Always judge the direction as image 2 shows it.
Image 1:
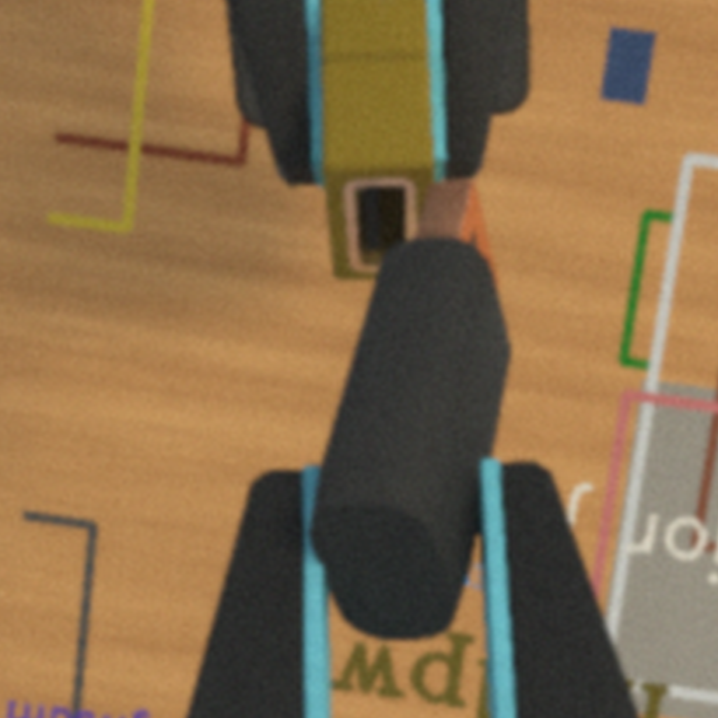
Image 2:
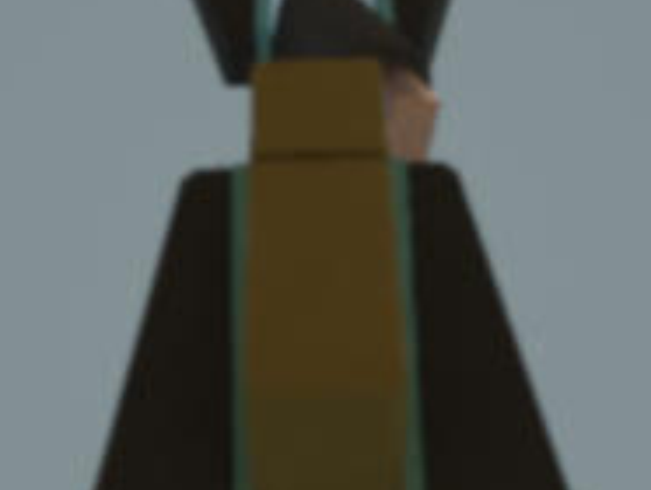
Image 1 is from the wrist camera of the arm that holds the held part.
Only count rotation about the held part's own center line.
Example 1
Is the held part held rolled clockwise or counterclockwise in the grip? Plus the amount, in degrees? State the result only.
Clockwise, 12.9°
